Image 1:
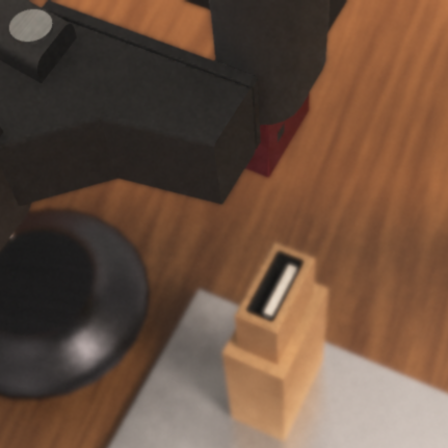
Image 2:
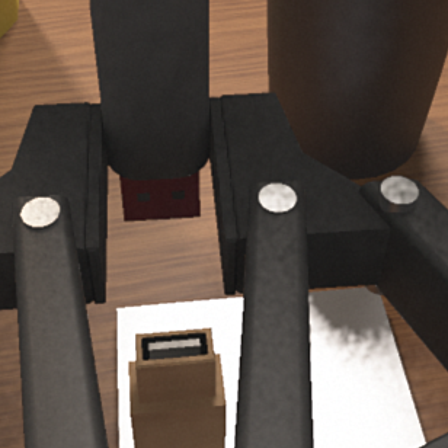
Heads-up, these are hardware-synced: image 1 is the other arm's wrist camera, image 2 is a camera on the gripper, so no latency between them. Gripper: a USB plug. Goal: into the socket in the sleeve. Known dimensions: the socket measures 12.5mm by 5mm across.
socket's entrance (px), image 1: (275, 285)
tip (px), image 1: (274, 138)
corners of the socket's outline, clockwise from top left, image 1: (277, 249), (305, 260), (273, 323), (244, 311)
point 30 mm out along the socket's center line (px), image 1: (272, 182)
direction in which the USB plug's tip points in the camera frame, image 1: [0.03, 0.50, 0.86]
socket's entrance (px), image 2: (174, 346)
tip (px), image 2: (161, 209)
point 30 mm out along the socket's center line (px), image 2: (169, 245)
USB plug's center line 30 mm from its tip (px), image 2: (153, 61)
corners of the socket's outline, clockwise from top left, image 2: (141, 337), (206, 331), (208, 354), (142, 360)
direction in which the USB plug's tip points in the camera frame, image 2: [0.00, 0.76, 0.65]
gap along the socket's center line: 38.9 mm
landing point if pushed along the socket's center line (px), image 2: (170, 346)
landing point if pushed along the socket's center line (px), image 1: (277, 281)
